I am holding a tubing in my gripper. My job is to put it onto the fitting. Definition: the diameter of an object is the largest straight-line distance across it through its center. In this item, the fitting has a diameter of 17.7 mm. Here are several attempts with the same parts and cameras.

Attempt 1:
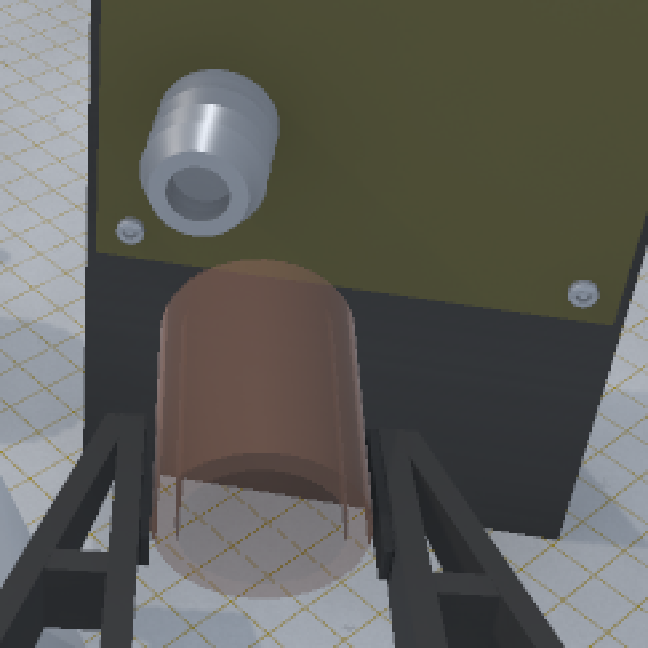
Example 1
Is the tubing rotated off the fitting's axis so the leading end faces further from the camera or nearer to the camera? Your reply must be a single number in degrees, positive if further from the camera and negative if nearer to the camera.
-1
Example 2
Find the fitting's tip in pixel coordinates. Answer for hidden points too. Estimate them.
(197, 194)
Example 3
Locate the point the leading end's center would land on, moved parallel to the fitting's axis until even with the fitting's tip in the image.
(280, 213)
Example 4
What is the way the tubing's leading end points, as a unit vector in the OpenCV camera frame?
[0.07, -0.64, 0.76]
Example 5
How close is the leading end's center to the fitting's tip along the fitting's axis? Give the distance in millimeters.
26 mm

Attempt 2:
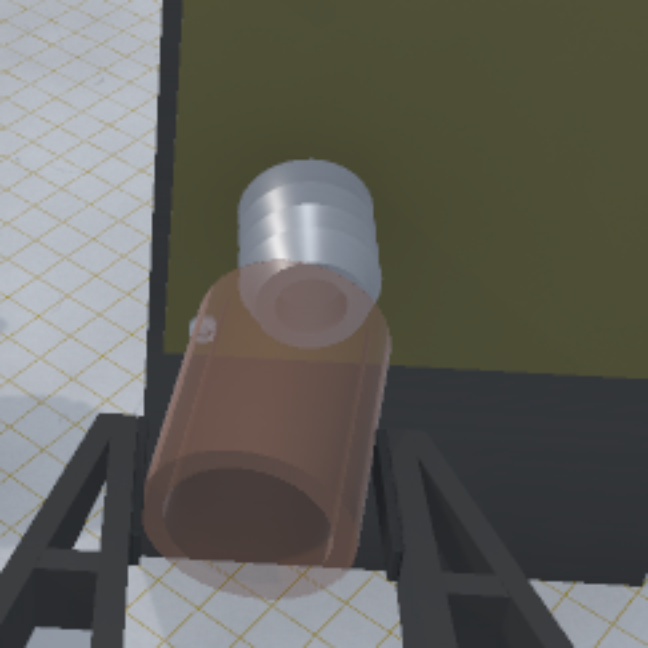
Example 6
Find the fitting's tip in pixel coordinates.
(311, 306)
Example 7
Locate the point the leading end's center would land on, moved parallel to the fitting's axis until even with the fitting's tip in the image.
(292, 309)
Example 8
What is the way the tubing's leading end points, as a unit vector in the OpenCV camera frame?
[0.26, -0.63, 0.73]
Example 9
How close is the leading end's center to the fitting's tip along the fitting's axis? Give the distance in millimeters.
4 mm

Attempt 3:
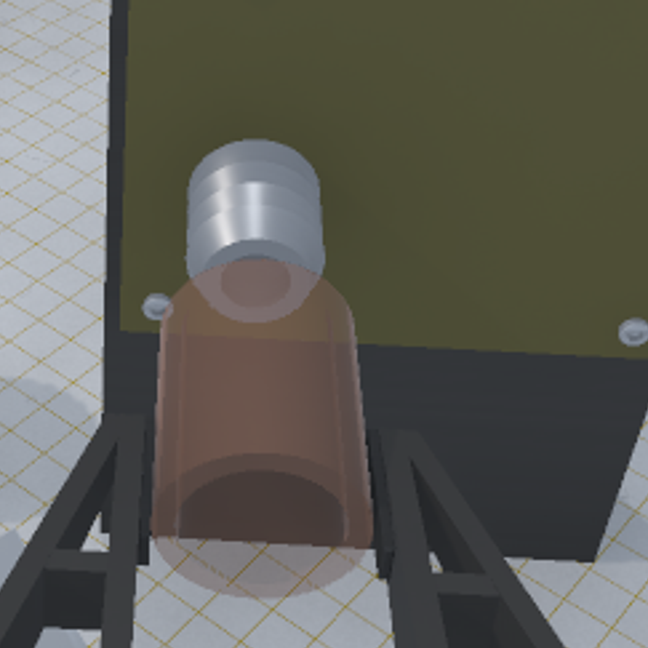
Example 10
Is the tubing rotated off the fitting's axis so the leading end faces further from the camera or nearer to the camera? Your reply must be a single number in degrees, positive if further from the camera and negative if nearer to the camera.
0
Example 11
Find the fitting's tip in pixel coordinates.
(255, 281)
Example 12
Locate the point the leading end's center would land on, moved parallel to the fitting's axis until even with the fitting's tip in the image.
(255, 281)
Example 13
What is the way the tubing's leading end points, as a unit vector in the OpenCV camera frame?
[0.07, -0.64, 0.76]
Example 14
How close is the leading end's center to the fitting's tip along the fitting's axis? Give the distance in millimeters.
9 mm

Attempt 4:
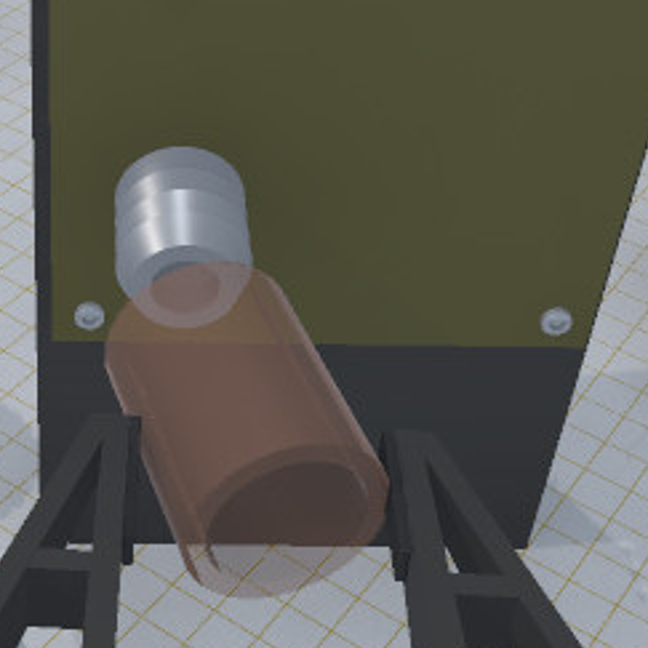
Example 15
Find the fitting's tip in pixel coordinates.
(185, 287)
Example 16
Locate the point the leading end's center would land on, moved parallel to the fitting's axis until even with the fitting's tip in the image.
(192, 279)
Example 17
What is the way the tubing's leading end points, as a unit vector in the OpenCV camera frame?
[-0.26, -0.61, 0.75]
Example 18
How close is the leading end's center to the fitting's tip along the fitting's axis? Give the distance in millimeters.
11 mm

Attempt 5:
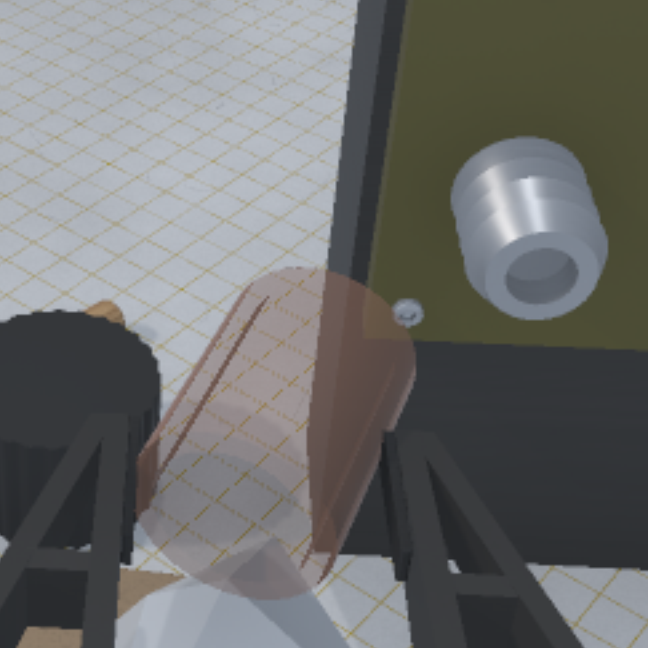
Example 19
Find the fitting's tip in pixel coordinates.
(541, 276)
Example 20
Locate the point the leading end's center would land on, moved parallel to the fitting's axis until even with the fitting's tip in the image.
(316, 285)
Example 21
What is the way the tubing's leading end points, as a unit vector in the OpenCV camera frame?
[0.42, -0.55, 0.72]
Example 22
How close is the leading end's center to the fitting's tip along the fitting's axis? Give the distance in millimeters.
12 mm

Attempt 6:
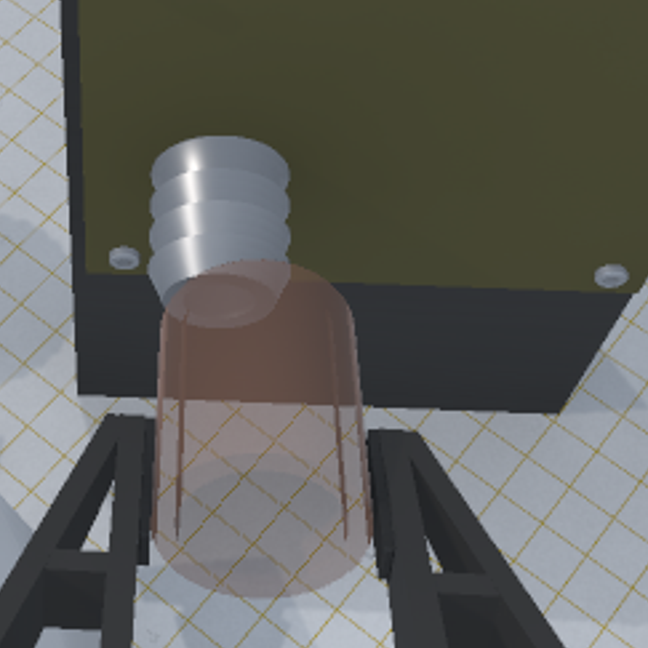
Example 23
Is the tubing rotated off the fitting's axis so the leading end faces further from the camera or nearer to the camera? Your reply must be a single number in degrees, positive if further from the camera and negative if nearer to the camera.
20
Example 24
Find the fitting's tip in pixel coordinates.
(219, 301)
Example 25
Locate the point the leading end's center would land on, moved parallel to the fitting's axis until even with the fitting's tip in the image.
(256, 302)
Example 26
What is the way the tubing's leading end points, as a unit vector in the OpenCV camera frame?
[0.07, -0.64, 0.76]
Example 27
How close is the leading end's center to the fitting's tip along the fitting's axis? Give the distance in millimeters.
4 mm

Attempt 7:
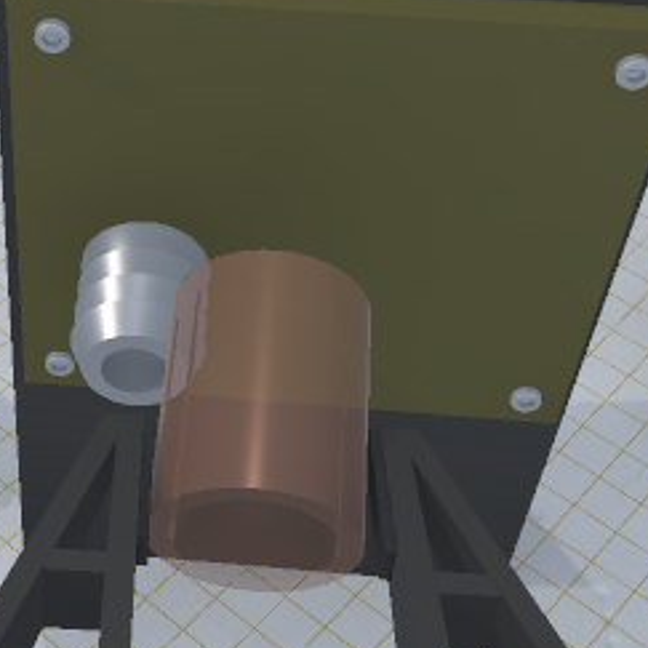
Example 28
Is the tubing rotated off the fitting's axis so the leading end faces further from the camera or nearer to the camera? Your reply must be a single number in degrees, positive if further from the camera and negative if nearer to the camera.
-7
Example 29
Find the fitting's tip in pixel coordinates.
(134, 371)
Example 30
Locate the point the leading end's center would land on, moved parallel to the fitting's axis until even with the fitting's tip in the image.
(271, 294)
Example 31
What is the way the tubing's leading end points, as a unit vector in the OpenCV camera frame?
[0.13, -0.79, 0.60]
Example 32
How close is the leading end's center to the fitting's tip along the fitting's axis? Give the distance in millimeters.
2 mm

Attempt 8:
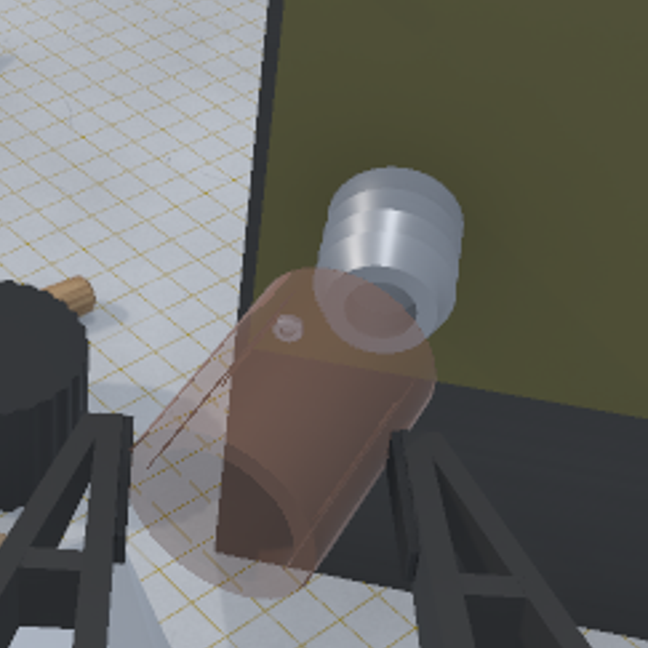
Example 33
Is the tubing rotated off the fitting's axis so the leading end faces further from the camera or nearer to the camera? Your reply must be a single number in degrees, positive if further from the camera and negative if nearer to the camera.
-2
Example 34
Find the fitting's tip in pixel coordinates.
(380, 310)
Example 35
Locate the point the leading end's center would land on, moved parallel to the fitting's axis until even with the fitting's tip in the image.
(352, 305)
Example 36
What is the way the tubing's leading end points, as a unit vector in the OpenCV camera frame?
[0.55, -0.55, 0.63]
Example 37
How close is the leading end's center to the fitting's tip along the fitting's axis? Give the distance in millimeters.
8 mm
